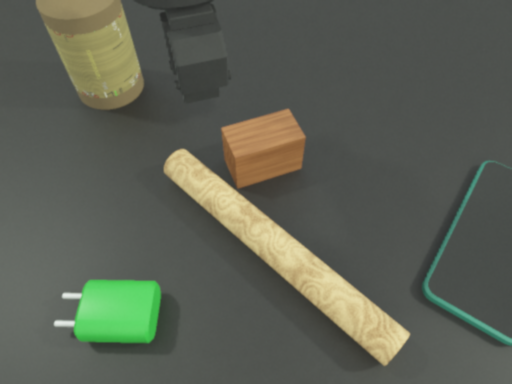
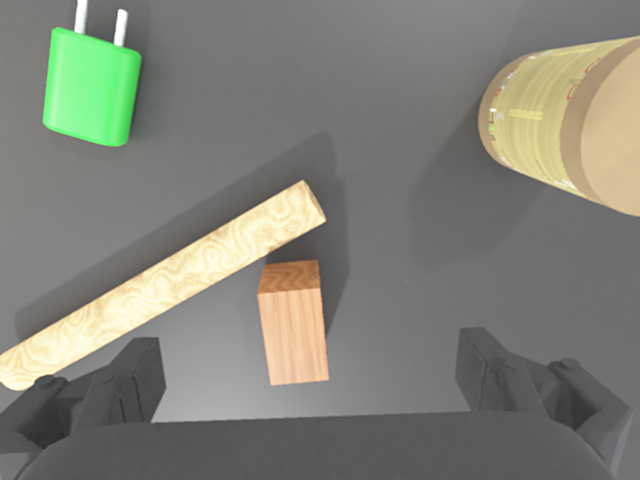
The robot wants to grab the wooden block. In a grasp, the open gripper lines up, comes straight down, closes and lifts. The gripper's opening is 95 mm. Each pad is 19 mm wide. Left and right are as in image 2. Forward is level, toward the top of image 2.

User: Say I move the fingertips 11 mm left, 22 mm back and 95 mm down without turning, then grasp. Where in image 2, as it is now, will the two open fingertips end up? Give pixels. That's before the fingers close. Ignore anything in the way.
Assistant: [202, 293] and [376, 288]

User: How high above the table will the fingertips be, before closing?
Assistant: 37 mm

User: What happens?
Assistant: It's held firmly, and lifts cleanly.
